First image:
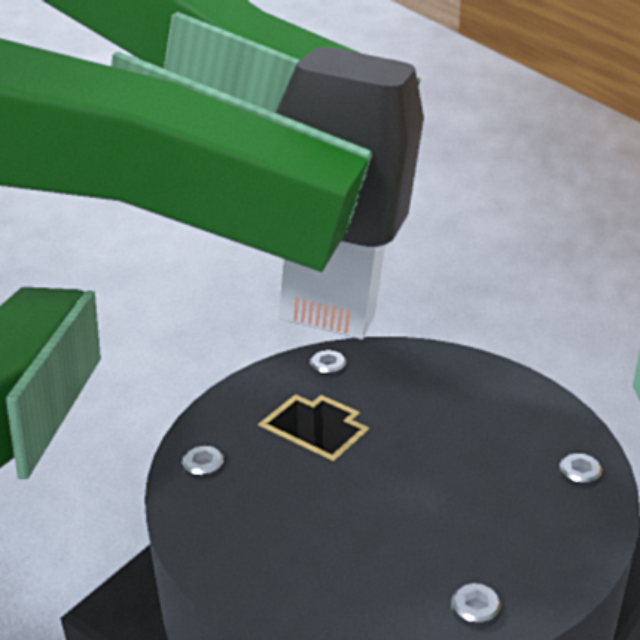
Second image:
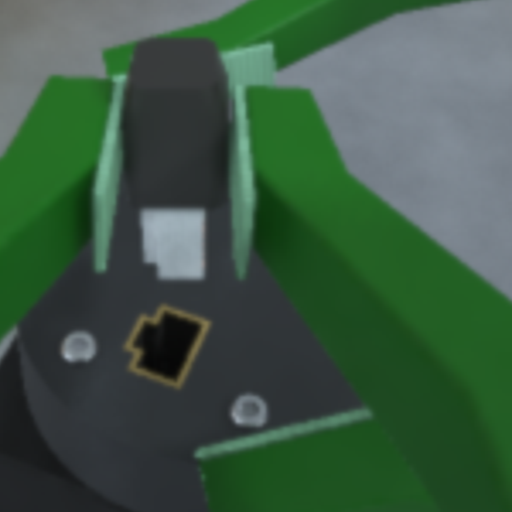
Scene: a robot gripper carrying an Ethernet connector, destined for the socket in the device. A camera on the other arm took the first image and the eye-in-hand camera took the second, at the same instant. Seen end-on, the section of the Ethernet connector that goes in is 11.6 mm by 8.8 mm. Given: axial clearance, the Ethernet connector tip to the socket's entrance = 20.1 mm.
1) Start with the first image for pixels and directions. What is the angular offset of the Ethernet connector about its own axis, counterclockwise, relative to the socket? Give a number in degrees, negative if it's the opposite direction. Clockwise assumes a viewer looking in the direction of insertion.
20
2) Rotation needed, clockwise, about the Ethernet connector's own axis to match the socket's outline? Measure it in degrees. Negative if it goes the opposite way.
20
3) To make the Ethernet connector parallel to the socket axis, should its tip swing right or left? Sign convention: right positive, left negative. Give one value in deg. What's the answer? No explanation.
7
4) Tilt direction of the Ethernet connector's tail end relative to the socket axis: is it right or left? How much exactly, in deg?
right, 7°
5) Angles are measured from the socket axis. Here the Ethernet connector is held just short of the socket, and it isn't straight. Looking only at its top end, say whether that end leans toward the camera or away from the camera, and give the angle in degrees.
Away from the camera, 2°
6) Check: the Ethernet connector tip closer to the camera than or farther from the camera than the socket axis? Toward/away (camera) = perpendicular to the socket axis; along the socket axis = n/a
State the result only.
closer
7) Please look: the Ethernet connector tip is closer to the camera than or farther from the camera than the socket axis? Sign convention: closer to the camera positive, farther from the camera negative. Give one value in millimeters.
1.9
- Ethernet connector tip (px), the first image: (327, 318)
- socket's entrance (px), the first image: (313, 426)
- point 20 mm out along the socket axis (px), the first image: (309, 312)
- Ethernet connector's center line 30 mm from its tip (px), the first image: (353, 100)
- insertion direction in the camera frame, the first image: [0.00, 0.82, 0.58]
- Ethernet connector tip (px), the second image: (182, 252)
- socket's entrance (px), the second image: (170, 345)
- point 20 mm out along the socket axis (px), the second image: (174, 267)
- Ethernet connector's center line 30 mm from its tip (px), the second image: (175, 88)
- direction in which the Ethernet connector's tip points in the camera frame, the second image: [0.04, 0.80, 0.60]
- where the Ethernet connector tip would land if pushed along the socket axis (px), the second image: (177, 331)
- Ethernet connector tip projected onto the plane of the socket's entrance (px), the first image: (329, 434)
